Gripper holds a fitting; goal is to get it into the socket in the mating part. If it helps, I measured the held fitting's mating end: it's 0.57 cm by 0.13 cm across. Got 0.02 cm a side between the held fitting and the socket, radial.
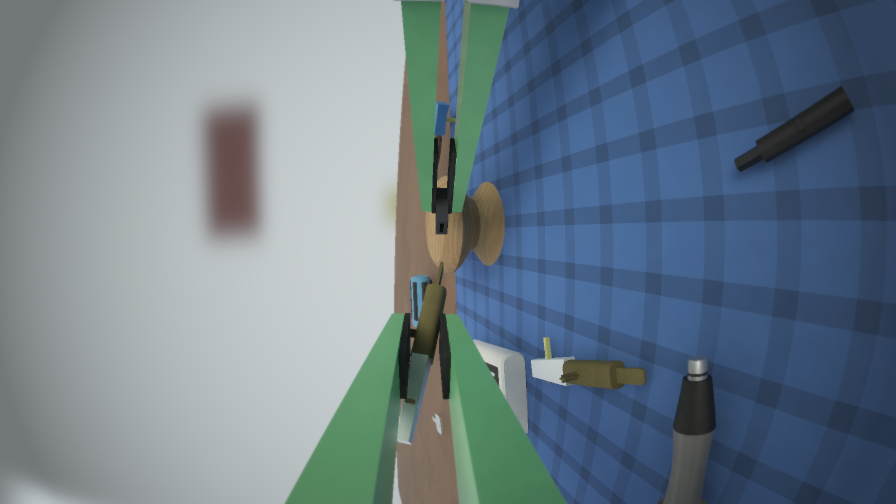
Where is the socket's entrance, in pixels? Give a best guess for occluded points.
[441, 227]

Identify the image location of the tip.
[442, 264]

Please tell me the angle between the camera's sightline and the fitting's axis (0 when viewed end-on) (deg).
54

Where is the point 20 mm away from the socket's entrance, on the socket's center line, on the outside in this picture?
[442, 262]

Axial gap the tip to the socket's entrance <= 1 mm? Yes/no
No

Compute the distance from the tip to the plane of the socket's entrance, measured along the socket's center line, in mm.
20

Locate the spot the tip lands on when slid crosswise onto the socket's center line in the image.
[442, 263]

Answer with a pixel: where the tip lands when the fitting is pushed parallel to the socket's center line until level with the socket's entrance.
[441, 229]

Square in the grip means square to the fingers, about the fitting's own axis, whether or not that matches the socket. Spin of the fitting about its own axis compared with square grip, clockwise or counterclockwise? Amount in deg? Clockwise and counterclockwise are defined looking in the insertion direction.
Can't tell exactly from this view: probably between 16° clockwise and 12° counterclockwise. A closer look or another angle would help.

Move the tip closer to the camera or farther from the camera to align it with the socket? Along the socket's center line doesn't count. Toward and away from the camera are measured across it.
Closer

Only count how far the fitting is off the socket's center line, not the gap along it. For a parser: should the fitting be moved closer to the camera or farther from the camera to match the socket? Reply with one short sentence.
It should be moved closer to the camera.

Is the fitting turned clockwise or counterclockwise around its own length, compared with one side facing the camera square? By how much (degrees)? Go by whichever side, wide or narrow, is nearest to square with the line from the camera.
Unclear from this view: somewhere between 2° counterclockwise and 30° counterclockwise. A closer look or another angle would help.

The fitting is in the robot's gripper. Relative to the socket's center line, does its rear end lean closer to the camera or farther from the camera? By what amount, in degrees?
0°

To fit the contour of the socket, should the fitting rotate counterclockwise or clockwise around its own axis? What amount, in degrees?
Hard to tell from this view: probably between 26° clockwise and 3° counterclockwise. A closer look or another angle would help.

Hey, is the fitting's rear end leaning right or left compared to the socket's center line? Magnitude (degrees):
11° left

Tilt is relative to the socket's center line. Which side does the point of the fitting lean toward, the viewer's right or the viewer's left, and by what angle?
The viewer's right, 11°

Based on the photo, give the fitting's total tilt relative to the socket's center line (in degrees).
11

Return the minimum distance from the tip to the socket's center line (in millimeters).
1
